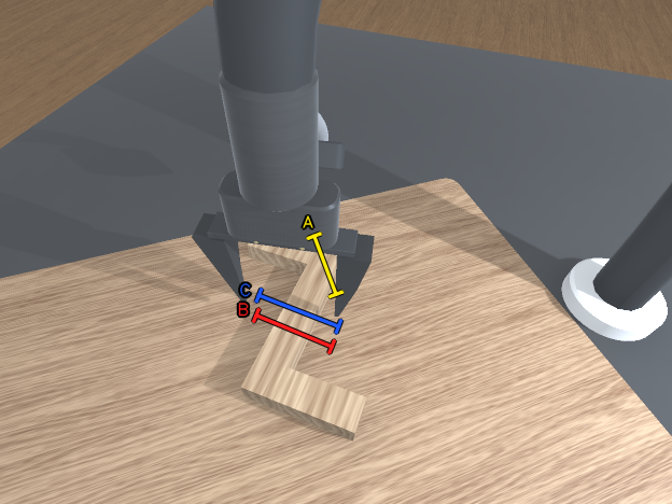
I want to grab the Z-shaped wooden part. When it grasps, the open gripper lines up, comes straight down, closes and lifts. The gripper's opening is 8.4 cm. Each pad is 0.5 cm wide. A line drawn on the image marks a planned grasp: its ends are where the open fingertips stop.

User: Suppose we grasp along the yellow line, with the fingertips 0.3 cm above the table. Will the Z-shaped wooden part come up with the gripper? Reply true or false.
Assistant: false
